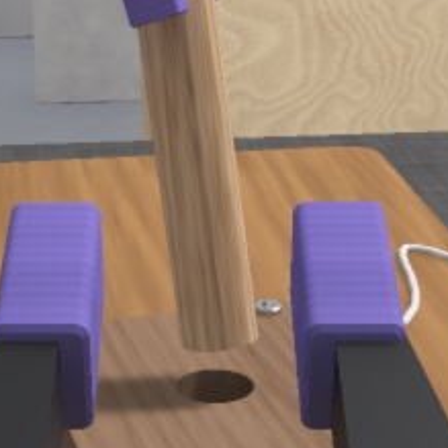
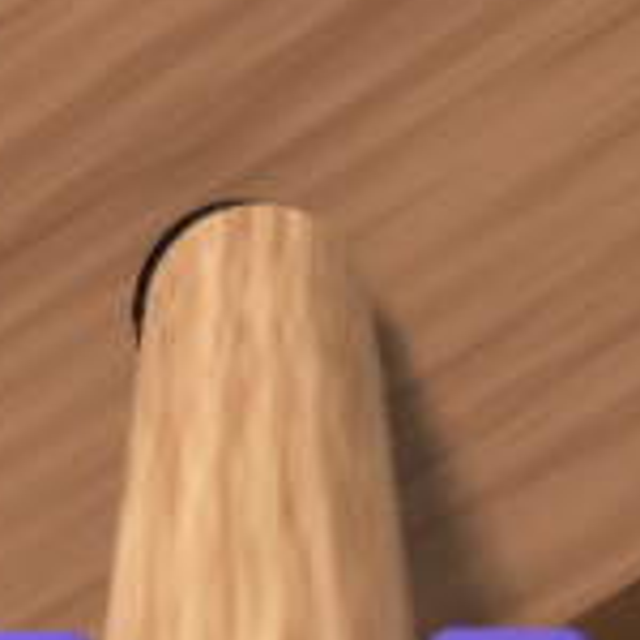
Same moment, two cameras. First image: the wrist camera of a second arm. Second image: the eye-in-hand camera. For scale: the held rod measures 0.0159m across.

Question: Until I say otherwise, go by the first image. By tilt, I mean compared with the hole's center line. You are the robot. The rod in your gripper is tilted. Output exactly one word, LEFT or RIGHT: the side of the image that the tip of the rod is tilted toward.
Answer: RIGHT
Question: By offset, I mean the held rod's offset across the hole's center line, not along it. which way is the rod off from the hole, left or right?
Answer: right
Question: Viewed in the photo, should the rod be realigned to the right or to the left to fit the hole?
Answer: Left
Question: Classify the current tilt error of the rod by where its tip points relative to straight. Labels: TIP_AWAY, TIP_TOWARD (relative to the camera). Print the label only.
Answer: TIP_TOWARD
